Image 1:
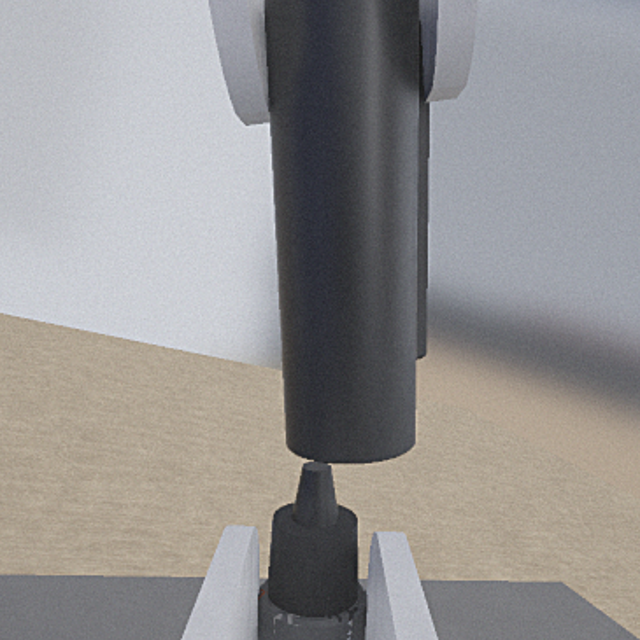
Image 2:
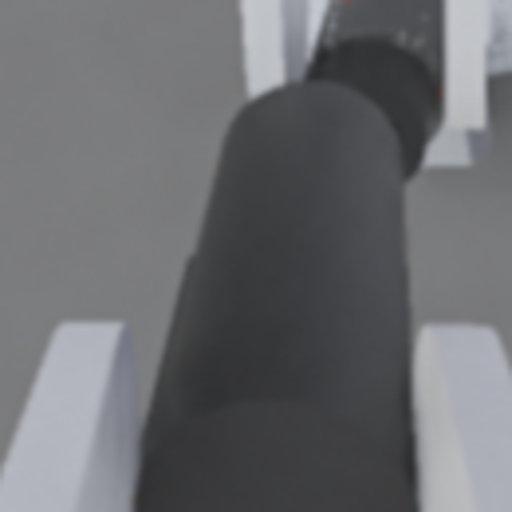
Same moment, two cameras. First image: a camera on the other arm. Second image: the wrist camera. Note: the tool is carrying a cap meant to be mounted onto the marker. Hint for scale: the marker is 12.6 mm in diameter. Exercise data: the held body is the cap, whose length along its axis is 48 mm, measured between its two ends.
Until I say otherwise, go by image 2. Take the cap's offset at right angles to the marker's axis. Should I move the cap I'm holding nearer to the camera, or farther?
I should move it farther.
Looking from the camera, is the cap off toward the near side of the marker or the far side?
Near side
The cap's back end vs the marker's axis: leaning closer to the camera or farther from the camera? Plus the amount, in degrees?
Closer, 0.7°
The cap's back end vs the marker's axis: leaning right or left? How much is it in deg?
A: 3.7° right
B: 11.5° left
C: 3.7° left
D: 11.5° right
A
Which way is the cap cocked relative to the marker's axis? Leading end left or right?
Left
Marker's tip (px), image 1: [316, 466]
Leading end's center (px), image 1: [350, 443]
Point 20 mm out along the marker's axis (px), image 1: [322, 310]
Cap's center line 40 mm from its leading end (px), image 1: [342, 84]
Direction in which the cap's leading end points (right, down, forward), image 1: [0.04, 0.96, 0.27]
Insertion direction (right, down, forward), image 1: [-0.03, 0.96, 0.27]
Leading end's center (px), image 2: [311, 164]
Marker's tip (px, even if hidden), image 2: [361, 173]
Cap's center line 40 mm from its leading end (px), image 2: [283, 440]
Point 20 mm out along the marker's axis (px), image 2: [342, 282]
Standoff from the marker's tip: 4.1 mm
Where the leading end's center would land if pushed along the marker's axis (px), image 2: [316, 145]
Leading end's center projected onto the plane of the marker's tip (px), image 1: [348, 474]
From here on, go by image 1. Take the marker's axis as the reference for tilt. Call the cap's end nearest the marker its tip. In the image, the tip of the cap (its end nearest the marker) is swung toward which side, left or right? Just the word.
right
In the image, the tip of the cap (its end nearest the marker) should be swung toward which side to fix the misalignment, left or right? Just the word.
left
